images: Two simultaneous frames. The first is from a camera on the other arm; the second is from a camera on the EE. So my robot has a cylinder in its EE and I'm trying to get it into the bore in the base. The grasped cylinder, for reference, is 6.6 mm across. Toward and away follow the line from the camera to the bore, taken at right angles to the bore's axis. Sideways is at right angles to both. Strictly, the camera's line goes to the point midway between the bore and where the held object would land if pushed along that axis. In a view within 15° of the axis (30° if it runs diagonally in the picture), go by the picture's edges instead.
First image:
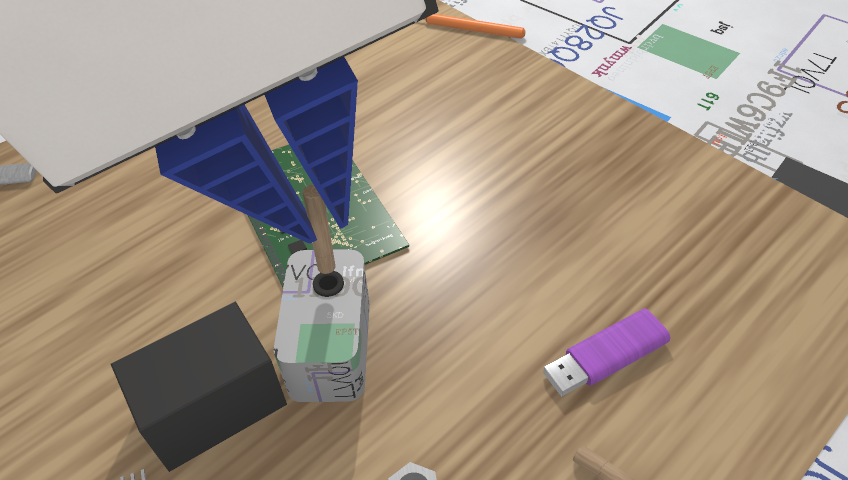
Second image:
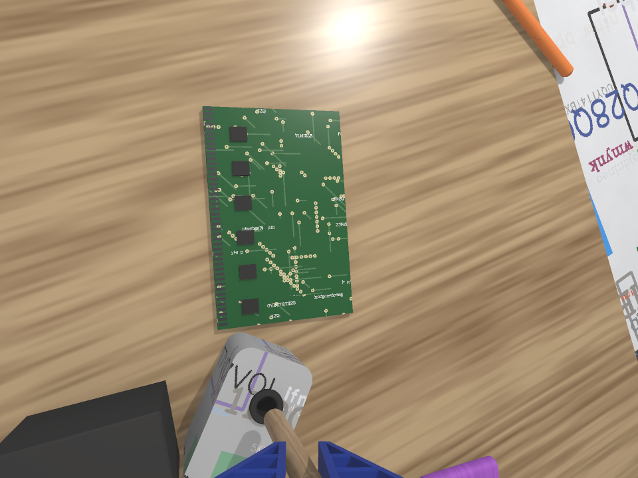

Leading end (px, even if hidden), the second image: (273, 418)
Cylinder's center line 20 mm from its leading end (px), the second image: (289, 447)
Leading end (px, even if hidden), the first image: (326, 267)
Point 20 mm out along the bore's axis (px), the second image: (279, 432)
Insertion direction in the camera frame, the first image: [0.02, 0.65, 0.76]
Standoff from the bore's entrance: 9 mm
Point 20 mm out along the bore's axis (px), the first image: (320, 247)
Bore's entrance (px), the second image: (267, 407)
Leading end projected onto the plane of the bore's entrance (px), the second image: (268, 408)
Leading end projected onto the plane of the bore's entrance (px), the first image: (329, 282)
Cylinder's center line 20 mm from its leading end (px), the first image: (320, 231)
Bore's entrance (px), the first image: (327, 281)
